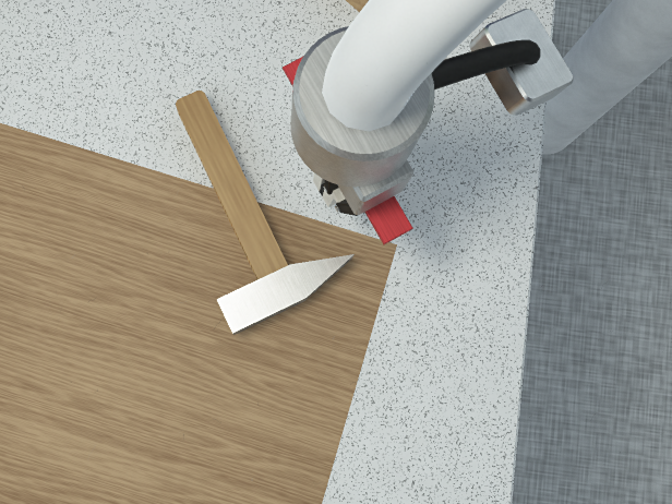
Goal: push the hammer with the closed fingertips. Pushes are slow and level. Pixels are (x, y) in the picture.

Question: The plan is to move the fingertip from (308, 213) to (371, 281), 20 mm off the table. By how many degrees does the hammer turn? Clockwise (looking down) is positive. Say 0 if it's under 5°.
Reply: 26
